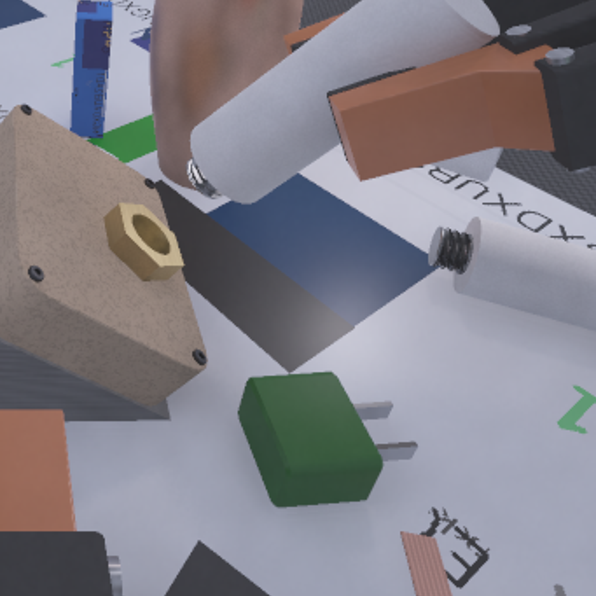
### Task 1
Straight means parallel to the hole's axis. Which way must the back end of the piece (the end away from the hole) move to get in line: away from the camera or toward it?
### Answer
Away from the camera
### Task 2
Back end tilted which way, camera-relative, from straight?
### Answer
Toward the camera.
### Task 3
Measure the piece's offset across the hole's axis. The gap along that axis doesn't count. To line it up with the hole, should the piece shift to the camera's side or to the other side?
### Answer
the camera's side
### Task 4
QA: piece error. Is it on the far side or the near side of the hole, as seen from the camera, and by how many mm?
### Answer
Far side, 3.1 mm
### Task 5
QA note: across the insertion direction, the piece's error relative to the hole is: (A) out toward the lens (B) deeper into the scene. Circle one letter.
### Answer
B
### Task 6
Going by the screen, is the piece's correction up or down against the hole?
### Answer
The correction is down on the screen.
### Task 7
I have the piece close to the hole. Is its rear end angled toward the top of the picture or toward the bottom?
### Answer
Bottom
